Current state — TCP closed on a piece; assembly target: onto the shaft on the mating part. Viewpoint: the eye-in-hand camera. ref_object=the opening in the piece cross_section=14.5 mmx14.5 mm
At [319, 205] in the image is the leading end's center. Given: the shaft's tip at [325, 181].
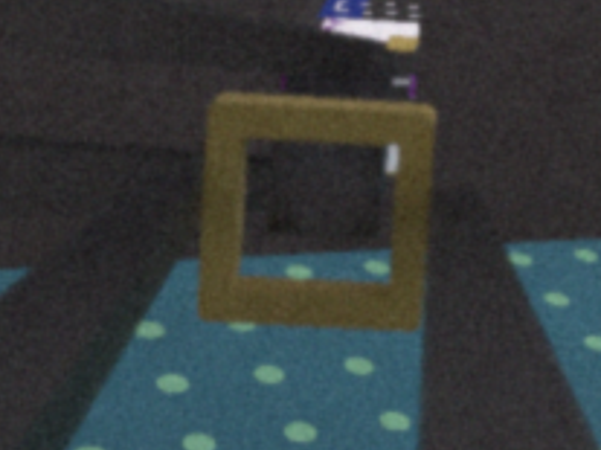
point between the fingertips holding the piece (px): [317, 199]
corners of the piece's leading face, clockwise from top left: [216, 91], [435, 104], [421, 317], [203, 306]
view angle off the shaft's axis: 15.4°
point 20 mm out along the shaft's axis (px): [308, 240]
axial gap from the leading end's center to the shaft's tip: 8.8 mm
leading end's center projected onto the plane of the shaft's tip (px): [326, 181]
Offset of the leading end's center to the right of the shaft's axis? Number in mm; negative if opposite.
0.1
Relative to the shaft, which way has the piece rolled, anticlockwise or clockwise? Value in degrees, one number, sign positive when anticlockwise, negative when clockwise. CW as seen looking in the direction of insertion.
0.0
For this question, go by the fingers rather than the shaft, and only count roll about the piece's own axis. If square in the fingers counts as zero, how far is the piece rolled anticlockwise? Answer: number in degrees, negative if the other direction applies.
0.0
